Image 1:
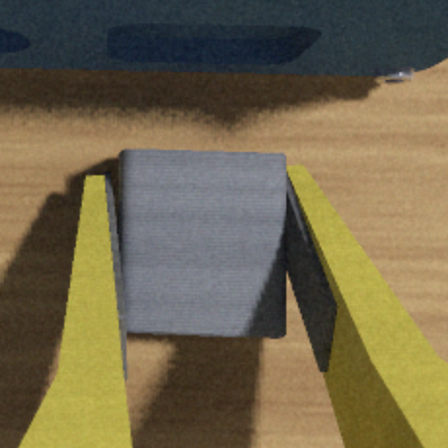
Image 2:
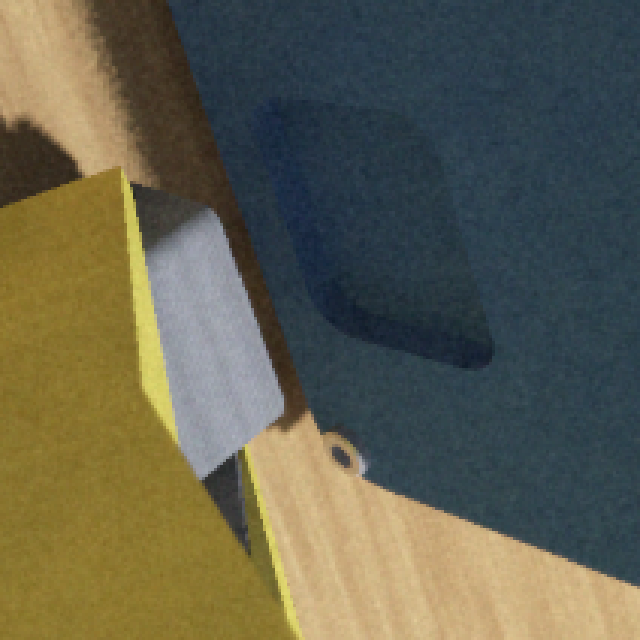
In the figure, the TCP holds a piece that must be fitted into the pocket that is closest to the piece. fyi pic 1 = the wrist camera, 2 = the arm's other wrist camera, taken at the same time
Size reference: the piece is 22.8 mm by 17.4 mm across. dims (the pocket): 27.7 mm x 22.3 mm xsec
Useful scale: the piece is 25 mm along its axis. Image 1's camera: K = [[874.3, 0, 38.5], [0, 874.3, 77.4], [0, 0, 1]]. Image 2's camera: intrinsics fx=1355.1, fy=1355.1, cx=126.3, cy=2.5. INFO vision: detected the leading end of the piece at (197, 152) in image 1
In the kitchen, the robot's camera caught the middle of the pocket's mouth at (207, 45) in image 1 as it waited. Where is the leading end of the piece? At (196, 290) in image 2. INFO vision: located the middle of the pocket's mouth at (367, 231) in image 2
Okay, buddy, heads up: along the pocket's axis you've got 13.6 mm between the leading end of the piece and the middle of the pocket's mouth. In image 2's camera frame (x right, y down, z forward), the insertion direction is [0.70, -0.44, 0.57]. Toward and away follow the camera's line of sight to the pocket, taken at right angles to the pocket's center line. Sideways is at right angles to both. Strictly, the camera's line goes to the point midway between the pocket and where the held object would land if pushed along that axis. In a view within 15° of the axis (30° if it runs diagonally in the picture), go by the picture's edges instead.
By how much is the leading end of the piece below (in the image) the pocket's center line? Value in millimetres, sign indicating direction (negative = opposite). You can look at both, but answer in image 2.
-6.2
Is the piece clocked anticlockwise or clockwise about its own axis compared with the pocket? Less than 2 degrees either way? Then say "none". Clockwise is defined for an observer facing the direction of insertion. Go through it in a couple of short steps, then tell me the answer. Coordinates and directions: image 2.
Across its leading end, its midline runs from (159, 190) to (231, 385)
Matched to the pocket, that would run from (159, 190) to (231, 385)
So it's rolled about 0°
=> none
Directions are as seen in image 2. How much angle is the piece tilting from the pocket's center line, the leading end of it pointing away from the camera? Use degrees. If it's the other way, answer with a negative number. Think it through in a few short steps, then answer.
If it were straight, the piece would be seen about 60° from end-on
It's seen about 65° from end-on
Its rear end leans 65 - 60 = 5° further from the camera, so its leading end points nearer to the camera
=> -5
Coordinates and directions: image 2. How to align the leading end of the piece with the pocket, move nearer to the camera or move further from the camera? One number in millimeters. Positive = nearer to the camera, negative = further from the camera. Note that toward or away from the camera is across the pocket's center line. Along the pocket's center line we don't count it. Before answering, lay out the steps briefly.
Image 2: leading end at (196, 290), pocket at (367, 231)
Image 1: leading end at (197, 152), pocket at (207, 45)
Let g be the gap along the axis, d the offset away from image 2's camera, and s the offset downward in image 2
s ≈ -6.2 mm
In image 2 it looks 15.7 mm out along the axis: 0.8 g + 0.6 d + 0.02 s = 15.7
In image 1 it looks 15.6 mm out along the axis: 0.97 g + 0.21 d - 0.11 s = 15.6
Solving: g = 13.6 mm, d = 8.2 mm
=> 8.2
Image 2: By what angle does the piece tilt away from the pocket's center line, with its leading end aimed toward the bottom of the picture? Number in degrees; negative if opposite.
3
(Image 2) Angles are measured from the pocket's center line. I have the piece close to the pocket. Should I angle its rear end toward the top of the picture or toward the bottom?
Bottom
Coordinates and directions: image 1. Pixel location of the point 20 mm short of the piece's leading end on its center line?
(195, 290)
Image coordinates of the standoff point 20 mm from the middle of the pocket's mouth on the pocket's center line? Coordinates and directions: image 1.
(207, 190)
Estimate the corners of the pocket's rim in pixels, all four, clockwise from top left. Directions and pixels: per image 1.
(108, 22), (330, 26), (290, 65), (105, 61)
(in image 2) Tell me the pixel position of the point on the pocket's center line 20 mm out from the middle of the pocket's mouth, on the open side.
(228, 356)
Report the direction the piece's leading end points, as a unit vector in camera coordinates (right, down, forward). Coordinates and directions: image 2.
[0.76, -0.43, 0.49]
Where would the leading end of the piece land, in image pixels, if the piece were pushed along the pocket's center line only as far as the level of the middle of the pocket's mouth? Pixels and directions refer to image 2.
(287, 214)
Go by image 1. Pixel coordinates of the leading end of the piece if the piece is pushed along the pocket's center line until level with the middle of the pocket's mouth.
(197, 62)
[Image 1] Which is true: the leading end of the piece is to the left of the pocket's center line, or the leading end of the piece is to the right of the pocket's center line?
left
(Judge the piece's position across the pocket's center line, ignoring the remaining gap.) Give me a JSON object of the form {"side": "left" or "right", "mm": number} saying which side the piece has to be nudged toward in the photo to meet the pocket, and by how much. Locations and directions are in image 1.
{"side": "right", "mm": 1.4}
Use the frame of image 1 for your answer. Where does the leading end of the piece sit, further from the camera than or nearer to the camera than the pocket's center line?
further
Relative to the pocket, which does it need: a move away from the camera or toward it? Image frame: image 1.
toward
